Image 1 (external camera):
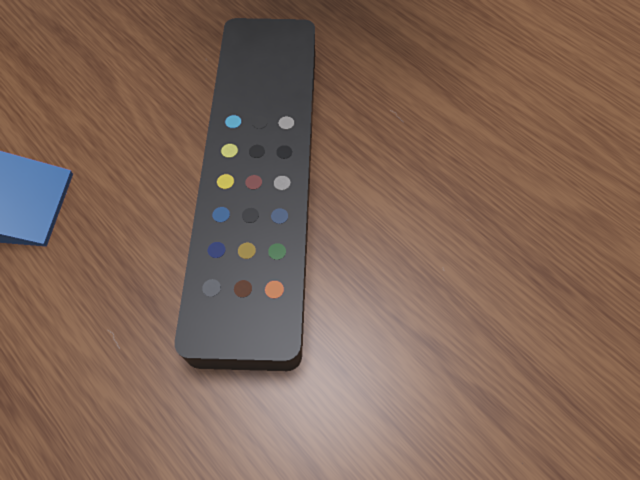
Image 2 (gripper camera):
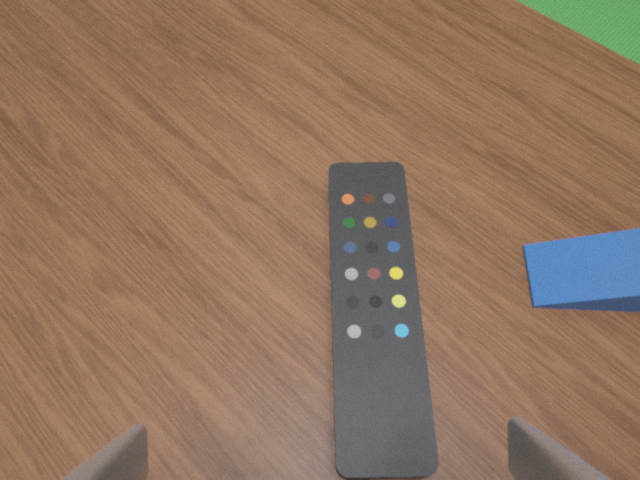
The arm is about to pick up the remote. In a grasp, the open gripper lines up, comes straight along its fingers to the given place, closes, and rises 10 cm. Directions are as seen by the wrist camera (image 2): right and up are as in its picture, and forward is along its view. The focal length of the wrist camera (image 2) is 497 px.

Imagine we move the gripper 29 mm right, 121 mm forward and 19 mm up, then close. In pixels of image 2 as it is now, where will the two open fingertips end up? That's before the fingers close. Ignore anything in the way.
[283, 316] and [476, 313]

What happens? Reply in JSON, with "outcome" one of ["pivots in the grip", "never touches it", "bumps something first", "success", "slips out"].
{"outcome": "success"}

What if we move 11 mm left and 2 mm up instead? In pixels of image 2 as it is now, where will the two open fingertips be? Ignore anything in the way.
[108, 444] and [468, 438]

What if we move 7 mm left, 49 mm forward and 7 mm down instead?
[174, 414] and [441, 409]

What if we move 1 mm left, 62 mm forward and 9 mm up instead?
[198, 364] and [447, 360]
